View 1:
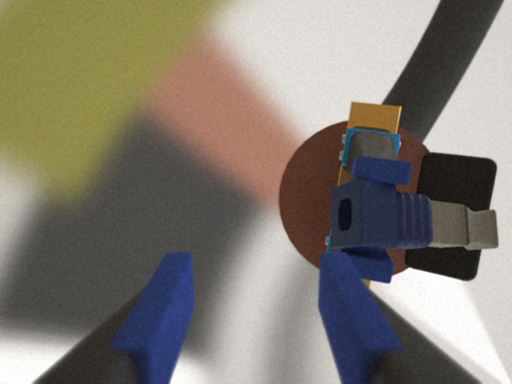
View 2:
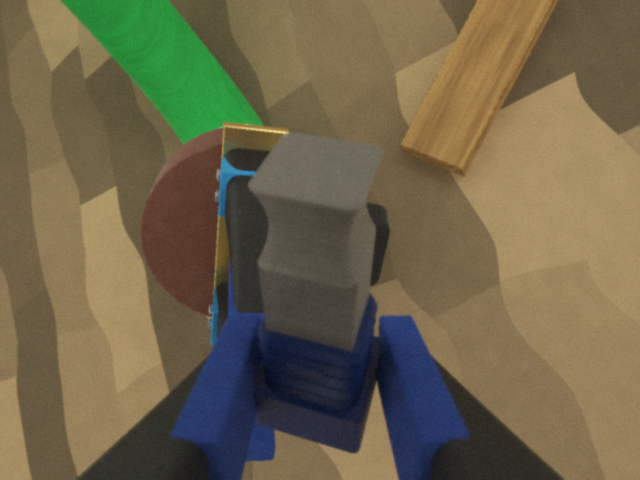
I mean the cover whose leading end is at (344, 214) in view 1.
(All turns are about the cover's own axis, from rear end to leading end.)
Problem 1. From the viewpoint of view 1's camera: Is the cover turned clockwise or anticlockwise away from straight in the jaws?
Anticlockwise
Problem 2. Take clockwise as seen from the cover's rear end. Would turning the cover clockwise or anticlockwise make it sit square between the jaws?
Anticlockwise
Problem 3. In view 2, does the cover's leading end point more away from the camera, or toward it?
Away
